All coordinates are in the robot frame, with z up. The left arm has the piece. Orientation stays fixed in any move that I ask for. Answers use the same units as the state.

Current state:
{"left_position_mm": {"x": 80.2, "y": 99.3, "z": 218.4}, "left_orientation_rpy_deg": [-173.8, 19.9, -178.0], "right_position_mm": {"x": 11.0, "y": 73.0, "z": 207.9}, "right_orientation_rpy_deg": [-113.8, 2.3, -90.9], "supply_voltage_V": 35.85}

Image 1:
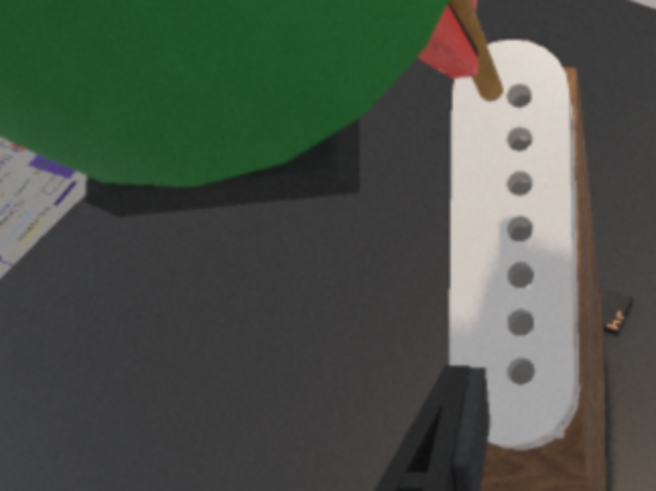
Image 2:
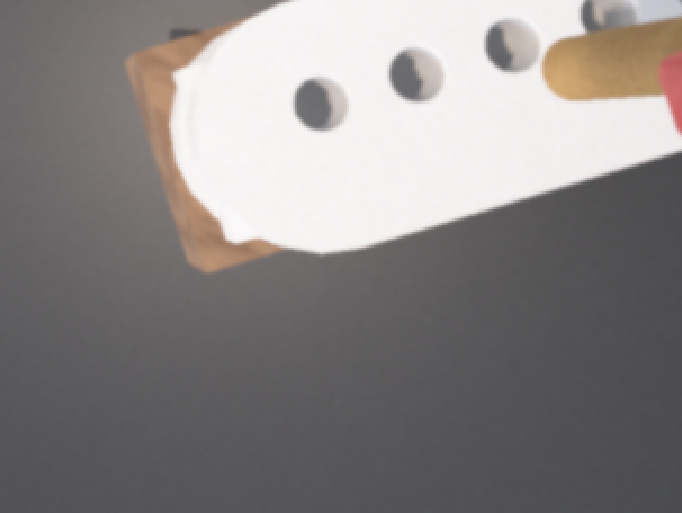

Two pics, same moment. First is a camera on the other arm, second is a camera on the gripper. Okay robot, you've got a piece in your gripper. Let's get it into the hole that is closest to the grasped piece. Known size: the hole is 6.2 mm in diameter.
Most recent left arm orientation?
[-173.8, 19.9, -178.0]
